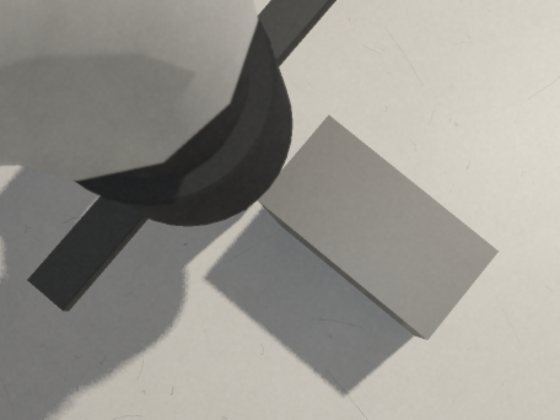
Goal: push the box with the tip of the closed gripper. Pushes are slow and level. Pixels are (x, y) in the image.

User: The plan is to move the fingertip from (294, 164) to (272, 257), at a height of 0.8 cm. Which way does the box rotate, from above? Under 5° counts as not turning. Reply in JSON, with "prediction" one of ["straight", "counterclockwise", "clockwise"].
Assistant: {"prediction": "counterclockwise"}
